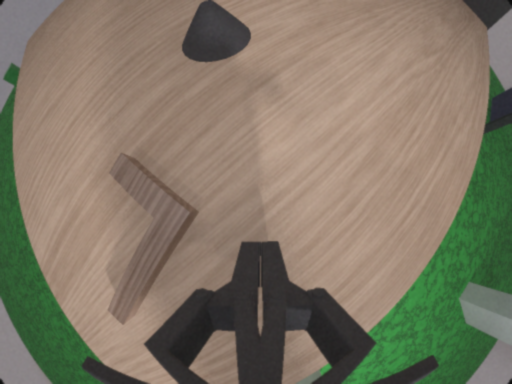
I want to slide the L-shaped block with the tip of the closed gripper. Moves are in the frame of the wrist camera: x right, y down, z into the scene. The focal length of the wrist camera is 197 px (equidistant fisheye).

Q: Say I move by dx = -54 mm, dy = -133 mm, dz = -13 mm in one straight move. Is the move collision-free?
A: Yes.

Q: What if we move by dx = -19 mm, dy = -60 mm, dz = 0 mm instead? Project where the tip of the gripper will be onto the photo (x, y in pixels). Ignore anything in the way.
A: (225, 145)

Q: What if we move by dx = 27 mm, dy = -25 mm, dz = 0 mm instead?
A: (308, 209)
